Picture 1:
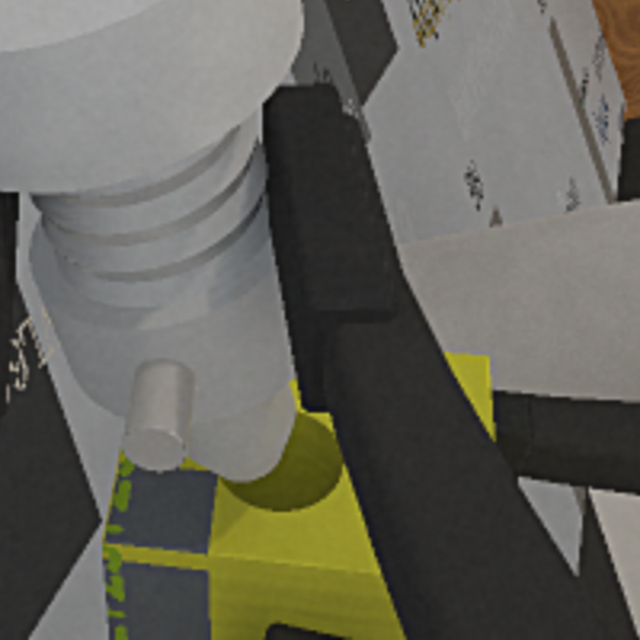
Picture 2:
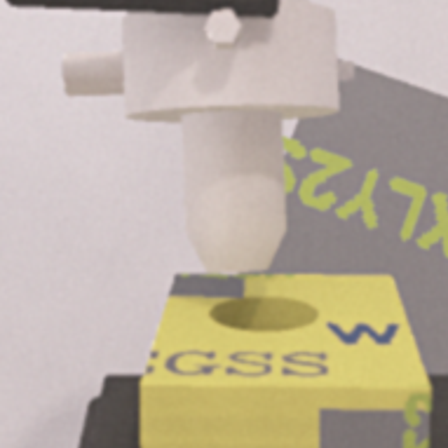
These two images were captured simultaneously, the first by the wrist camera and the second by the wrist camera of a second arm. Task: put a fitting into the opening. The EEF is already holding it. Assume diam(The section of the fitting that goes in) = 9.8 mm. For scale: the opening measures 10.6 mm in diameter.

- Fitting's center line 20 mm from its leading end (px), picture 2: [230, 65]
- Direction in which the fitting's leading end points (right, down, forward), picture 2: [0.03, 1.00, -0.01]
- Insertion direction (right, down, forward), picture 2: [0.00, 0.98, 0.21]
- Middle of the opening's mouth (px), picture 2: [263, 313]
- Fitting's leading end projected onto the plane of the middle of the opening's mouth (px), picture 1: [247, 481]

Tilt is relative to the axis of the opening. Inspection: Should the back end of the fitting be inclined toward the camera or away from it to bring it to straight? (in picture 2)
The back end should be inclined 13.1° toward the camera.

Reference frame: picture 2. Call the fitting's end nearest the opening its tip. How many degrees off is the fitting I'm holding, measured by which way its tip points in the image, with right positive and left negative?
2.1°

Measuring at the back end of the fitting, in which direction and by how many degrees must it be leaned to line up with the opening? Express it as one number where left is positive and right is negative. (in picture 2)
-2.1°
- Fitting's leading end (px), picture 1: [246, 450]
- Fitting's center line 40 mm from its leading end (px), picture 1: [105, 53]
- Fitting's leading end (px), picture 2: [236, 270]
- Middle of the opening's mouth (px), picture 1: [278, 457]

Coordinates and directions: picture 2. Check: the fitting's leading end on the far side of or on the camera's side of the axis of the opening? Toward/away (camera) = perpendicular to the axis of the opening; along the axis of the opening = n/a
Far side

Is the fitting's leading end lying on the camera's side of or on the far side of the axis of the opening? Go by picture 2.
Far side
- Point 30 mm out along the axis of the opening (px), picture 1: [277, 169]
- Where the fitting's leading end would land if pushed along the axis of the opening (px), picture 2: [236, 305]

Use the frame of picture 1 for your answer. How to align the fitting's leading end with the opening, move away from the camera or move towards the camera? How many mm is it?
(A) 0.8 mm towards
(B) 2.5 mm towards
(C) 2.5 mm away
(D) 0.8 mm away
C

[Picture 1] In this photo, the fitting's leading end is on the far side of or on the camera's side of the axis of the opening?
Camera's side

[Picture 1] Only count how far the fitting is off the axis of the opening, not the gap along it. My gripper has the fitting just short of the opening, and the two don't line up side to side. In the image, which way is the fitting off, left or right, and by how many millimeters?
Left, 2.6 mm

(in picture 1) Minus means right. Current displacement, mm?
2.6 mm
